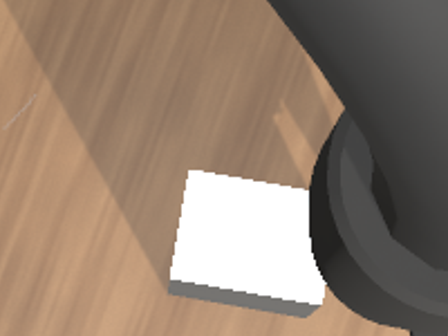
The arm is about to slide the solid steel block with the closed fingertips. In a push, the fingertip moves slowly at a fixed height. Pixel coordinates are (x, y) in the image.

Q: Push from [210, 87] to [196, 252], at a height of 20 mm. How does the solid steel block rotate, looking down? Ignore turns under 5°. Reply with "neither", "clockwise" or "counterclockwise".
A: counterclockwise
